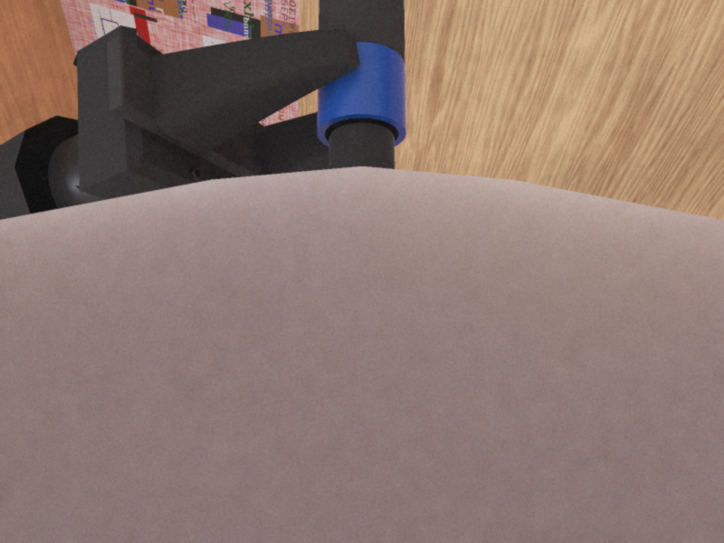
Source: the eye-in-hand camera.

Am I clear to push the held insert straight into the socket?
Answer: Yes. It's lined up and straight, so push it straight in.
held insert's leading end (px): (361, 137)
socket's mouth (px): (361, 135)
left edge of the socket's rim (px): (324, 135)
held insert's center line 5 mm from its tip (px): (361, 151)
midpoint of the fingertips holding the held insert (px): (361, 284)
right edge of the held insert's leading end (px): (392, 137)
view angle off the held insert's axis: 65°
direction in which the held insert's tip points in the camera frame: [0.00, -0.99, 0.15]
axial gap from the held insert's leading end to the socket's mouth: 1.0 mm
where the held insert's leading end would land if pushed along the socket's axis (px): (361, 134)
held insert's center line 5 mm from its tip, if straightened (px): (361, 151)
